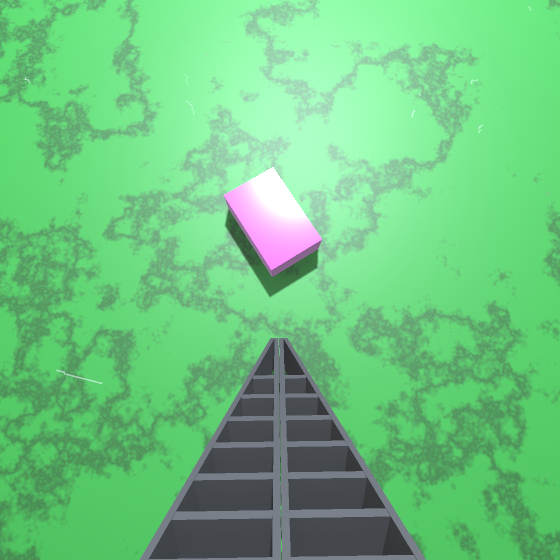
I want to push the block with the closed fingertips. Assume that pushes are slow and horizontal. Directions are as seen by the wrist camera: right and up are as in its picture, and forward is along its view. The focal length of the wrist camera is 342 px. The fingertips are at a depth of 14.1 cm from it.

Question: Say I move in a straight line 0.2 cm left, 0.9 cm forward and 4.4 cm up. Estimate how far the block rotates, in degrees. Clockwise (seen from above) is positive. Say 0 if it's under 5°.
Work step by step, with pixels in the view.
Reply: The push goes from (279, 352) to (273, 246).
In the view, it goes mostly up.
The center of mass is at (272, 222).
The push's line passes through the center of mass.
Pushing up, through the center of mass, slides it with almost no turn.
Answer: 0

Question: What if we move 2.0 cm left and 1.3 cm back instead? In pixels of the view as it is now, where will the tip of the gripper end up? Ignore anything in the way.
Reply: (225, 359)

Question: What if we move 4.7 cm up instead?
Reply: (279, 238)

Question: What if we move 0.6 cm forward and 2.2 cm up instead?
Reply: (279, 297)
